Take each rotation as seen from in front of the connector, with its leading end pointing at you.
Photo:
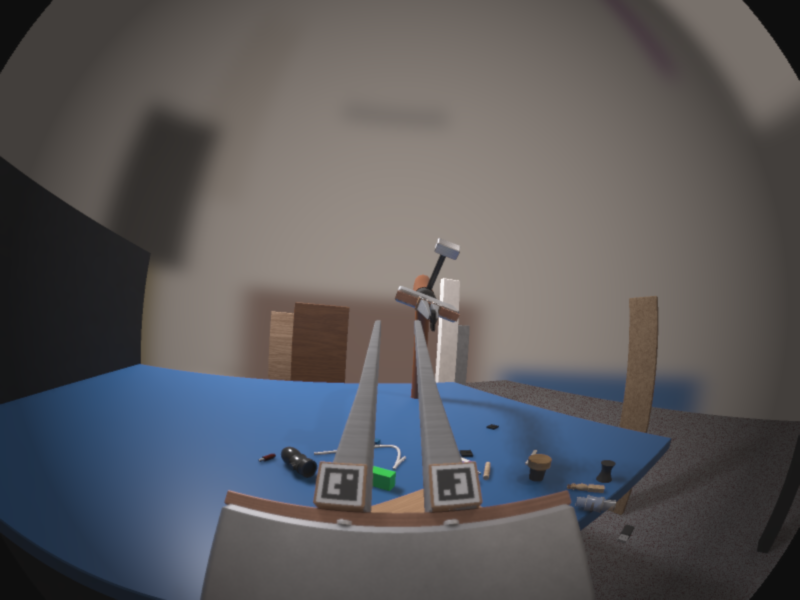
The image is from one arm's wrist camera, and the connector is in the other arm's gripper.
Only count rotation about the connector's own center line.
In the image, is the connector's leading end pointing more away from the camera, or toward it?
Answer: Toward
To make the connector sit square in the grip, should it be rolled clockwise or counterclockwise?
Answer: Clockwise
